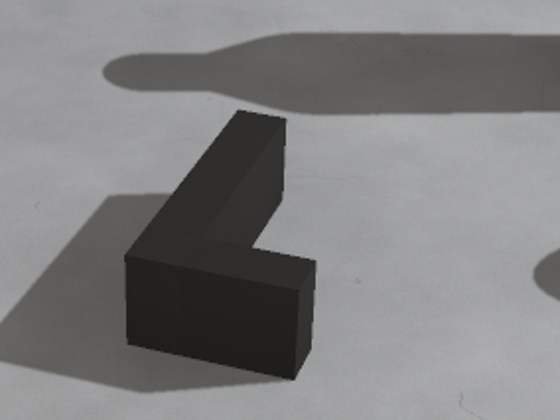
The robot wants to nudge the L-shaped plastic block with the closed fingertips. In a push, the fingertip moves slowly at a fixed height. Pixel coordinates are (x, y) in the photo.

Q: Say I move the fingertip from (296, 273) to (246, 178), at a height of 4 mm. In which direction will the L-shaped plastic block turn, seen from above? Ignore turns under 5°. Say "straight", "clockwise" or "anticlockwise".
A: anticlockwise
